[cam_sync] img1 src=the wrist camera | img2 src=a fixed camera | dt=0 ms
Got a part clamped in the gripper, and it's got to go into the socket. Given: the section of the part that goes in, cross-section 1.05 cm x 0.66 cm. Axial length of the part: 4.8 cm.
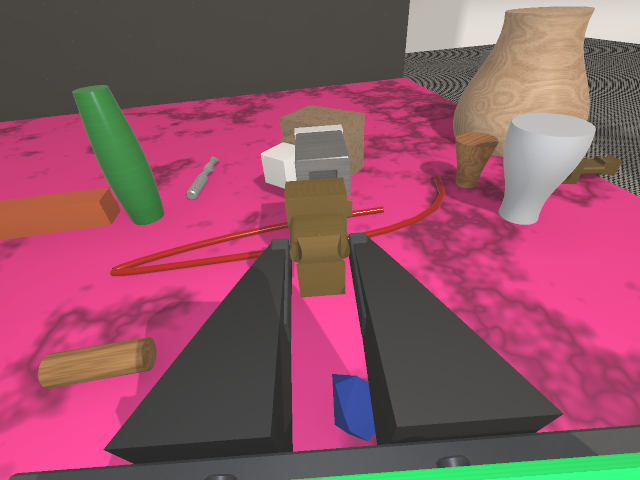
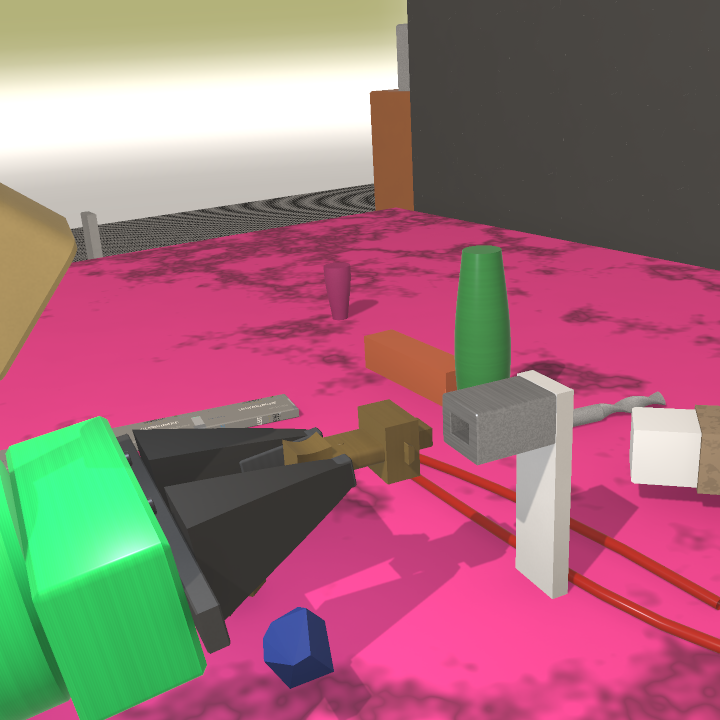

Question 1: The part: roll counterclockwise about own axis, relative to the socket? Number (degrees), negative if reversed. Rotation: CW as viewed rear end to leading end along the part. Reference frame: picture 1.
0
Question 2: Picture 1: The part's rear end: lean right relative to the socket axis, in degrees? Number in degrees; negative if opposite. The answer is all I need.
0
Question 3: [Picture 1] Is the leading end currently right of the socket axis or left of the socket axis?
Left
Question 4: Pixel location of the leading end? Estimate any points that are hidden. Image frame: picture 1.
(315, 192)
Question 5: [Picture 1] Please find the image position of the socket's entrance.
(323, 179)
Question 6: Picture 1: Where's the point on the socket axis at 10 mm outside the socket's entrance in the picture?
(325, 191)
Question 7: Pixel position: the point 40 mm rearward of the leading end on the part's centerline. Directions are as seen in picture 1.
(320, 260)
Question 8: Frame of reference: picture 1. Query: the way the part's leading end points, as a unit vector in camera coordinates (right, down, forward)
[-0.05, -0.60, 0.80]
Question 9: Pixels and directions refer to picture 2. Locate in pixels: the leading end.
(425, 431)
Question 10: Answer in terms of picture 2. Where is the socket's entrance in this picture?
(459, 428)
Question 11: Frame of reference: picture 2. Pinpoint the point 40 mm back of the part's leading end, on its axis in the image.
(314, 459)
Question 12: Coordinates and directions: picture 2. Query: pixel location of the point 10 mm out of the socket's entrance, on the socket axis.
(433, 435)
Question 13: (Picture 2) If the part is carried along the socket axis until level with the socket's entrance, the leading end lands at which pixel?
(453, 424)
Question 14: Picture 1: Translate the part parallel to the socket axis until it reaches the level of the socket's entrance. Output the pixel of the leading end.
(314, 179)
